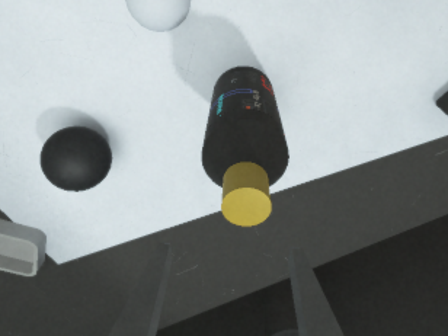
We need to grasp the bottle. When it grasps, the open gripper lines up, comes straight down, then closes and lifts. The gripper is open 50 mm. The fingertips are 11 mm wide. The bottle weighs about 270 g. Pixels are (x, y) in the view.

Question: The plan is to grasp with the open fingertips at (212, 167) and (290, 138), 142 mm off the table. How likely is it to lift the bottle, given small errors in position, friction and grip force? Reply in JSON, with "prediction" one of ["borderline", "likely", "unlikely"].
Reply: {"prediction": "unlikely"}
